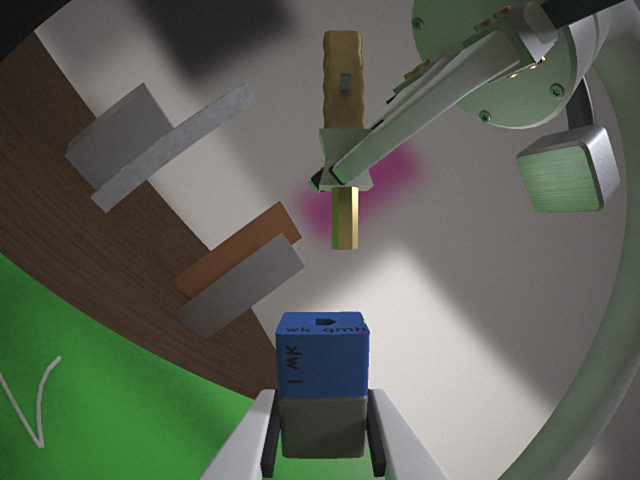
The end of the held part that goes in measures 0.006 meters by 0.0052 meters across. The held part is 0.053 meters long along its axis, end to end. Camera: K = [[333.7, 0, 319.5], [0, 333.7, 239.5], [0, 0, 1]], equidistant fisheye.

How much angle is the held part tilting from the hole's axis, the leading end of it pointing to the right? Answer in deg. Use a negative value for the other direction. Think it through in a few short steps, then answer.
Leading end at [344, 249]
50 mm back along its center line: [342, 46]
If it were straight, that would be at [340, 46]
The difference has a component of 1.9 px to the right
At about 4.04 px/mm, that's 1.9 / 4.04 = 0.5 mm
Its back end leans asin(0.5 / 50) = 1° that way, so its leading end points to the left
Answer: -1
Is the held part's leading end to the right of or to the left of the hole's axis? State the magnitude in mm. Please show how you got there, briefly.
Leading end at [344, 249], hole at [322, 321]
Gap along the axis ≈ 16.7 mm
Pushed straight in, it lands at [344, 321]
Its miss has a component of 22.2 px to the right
Scale that way ≈ 4.35 px/mm
Offset = 22.2 / 4.35 = 5.1 mm
Answer: right, 5.1 mm
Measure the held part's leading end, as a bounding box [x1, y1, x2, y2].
[332, 248, 357, 249]
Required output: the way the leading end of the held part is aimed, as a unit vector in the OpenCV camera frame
[0.00, 1.00, 0.03]
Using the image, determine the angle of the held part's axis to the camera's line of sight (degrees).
87°
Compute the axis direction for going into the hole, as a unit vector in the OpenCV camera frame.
[0.01, 1.00, 0.03]
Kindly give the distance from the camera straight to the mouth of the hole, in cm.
7.7 cm
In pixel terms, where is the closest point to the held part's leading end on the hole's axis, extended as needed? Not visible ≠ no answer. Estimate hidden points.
[321, 249]
